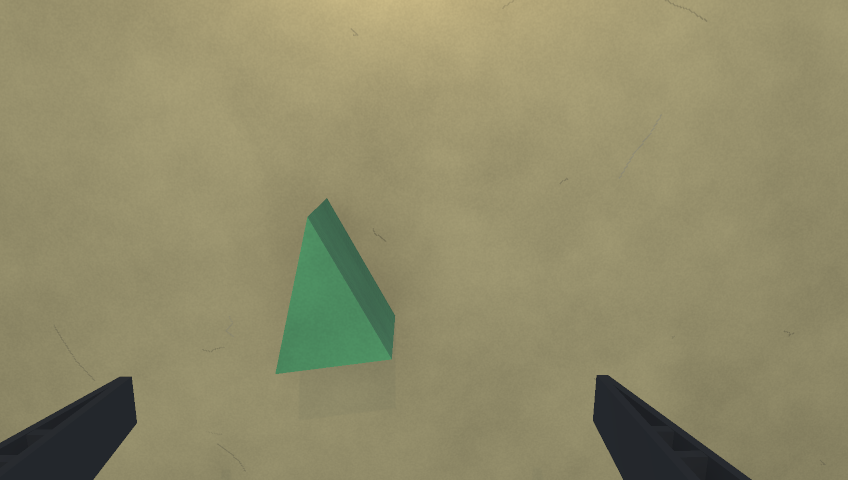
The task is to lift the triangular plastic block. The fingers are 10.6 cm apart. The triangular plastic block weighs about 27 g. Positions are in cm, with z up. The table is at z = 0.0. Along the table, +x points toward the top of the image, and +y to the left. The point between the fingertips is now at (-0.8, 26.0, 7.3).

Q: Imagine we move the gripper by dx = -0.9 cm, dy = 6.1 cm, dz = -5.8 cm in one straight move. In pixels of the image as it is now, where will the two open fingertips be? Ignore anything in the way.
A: (35, 339) and (357, 339)

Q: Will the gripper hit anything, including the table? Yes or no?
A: Yes

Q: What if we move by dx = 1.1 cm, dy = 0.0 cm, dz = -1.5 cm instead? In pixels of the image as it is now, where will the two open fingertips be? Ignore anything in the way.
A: (157, 329) and (579, 329)

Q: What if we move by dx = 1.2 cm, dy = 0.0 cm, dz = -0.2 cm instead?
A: (133, 346) and (594, 345)

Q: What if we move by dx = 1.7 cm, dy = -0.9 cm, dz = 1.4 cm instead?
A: (138, 357) and (668, 356)

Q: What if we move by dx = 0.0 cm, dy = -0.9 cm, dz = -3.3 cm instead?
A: (223, 341) and (589, 341)

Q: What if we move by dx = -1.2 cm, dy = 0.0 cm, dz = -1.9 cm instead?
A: (174, 404) and (570, 402)
